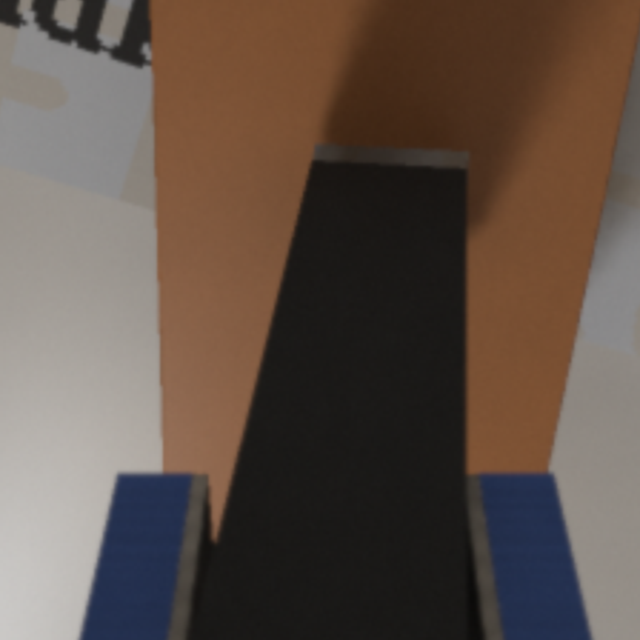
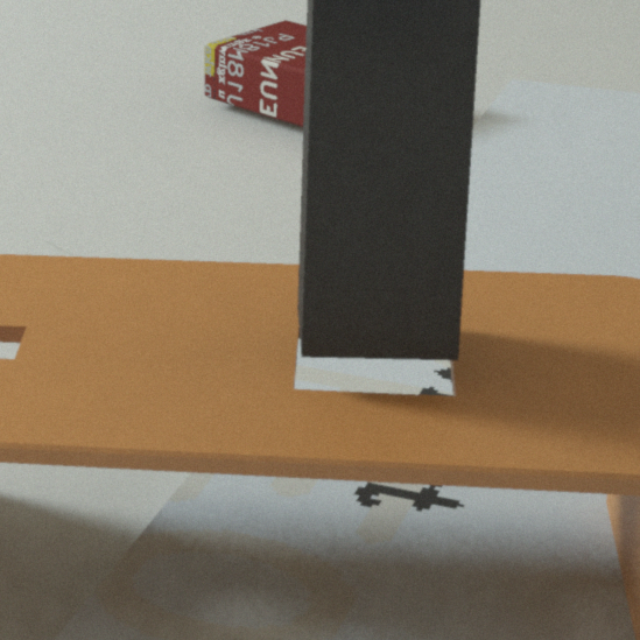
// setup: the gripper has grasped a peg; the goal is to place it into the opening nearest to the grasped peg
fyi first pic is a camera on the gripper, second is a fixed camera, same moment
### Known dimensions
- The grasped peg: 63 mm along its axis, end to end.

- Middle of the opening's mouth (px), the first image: (387, 214)
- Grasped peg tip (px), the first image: (387, 229)
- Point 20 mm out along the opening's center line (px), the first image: (396, 335)
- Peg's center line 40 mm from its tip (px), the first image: (351, 534)
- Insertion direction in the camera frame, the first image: [0.00, -0.49, 0.87]
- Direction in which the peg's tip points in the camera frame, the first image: [0.11, -0.48, 0.87]
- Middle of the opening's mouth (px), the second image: (374, 357)
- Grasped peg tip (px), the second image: (374, 333)
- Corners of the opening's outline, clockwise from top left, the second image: (299, 321), (449, 327), (455, 396), (293, 388)
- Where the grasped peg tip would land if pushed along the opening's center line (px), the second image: (373, 357)
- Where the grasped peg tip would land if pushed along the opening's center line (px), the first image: (386, 215)

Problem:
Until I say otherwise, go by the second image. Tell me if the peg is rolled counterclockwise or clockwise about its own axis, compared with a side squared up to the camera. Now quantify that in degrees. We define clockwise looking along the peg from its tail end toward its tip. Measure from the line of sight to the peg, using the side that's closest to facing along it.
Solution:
Counterclockwise, 4°

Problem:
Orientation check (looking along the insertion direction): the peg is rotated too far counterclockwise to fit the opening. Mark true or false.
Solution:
True

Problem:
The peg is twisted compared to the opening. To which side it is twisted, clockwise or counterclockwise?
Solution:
Counterclockwise

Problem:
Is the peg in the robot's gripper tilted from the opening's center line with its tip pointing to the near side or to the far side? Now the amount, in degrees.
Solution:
Near side, 6°

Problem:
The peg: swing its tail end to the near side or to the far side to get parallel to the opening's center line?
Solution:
Near side
